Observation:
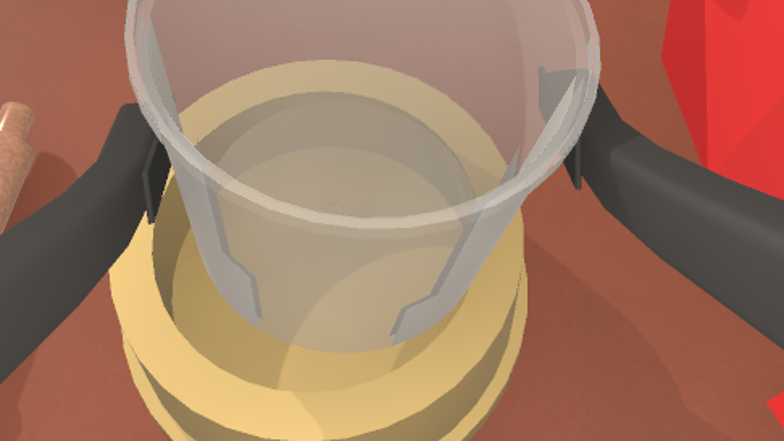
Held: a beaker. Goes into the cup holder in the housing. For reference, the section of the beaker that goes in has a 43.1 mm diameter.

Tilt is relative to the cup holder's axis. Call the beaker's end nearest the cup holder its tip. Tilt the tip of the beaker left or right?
Right

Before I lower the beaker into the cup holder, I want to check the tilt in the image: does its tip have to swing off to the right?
Yes

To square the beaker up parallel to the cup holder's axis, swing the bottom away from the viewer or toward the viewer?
away

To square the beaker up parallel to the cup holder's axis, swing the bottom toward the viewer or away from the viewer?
away

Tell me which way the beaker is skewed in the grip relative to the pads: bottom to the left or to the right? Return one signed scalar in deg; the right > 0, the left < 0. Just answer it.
-7.1

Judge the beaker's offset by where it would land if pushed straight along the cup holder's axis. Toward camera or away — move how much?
1 mm away from the camera.

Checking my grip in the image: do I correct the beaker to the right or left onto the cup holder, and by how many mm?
Left, 4 mm

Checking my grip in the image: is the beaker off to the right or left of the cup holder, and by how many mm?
Right, 4 mm

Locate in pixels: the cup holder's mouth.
(316, 227)

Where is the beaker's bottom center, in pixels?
(341, 215)

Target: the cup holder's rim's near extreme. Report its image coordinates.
(336, 390)

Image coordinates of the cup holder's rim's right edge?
(477, 203)

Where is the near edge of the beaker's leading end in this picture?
(361, 352)

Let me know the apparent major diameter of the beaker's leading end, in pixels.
288 px

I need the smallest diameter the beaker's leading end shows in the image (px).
251 px

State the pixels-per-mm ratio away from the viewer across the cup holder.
5.9

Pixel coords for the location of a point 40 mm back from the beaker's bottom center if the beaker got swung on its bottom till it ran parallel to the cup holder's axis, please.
(324, 56)

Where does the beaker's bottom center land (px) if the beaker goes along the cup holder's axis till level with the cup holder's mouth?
(343, 228)

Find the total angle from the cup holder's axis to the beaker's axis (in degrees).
7.7°
